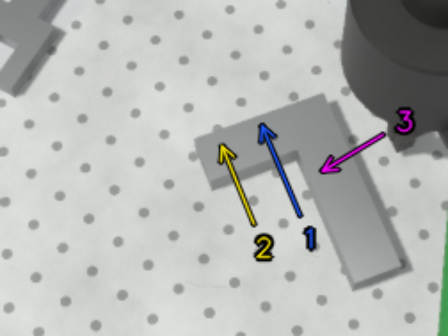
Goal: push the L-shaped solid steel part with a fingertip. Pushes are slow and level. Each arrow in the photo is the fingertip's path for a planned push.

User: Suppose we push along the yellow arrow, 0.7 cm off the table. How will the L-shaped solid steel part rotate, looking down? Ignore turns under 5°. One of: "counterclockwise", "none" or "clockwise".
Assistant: clockwise
